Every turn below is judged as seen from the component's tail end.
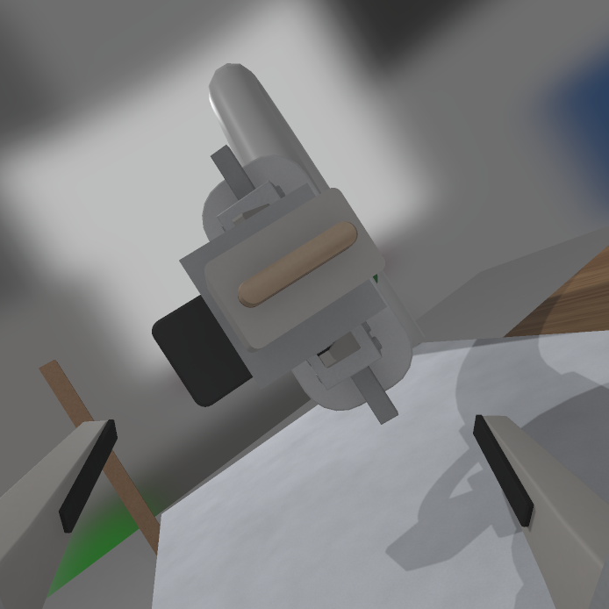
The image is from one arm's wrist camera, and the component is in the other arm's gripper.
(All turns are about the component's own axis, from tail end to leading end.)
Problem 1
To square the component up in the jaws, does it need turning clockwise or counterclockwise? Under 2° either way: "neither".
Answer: neither
